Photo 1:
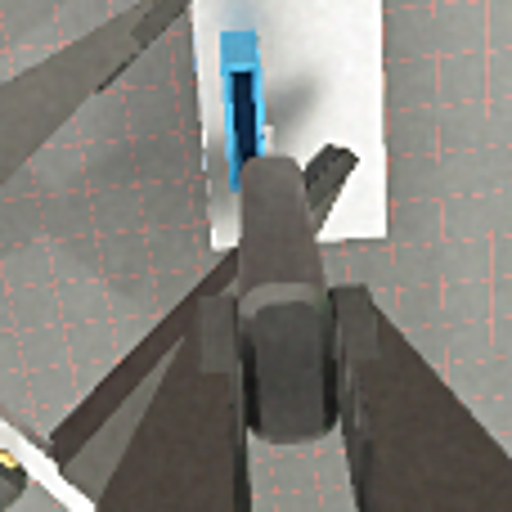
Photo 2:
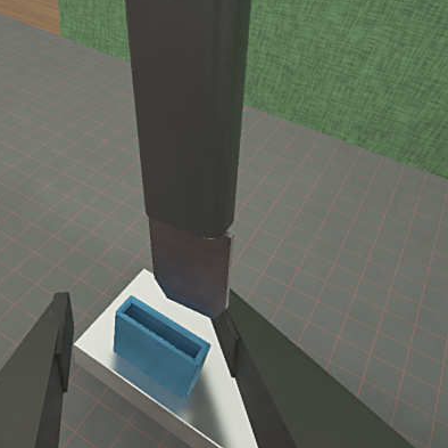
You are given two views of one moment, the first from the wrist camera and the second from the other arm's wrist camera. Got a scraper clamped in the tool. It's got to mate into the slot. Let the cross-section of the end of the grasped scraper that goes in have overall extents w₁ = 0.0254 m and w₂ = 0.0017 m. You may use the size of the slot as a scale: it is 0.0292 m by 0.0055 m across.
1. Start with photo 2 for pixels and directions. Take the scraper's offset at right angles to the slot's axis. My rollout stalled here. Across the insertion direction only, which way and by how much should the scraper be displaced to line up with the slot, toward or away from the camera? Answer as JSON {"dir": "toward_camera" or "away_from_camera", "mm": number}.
{"dir": "toward_camera", "mm": 2.6}
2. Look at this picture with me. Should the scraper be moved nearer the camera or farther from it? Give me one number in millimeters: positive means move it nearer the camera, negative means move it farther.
+2.6 mm
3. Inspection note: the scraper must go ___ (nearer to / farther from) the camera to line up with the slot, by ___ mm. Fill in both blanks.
Nearer to, 2.6 mm
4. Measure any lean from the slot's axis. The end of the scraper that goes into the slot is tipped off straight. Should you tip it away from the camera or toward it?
away
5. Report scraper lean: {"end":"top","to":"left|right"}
{"end":"top","to":"left"}
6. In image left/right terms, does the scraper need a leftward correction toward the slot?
Yes
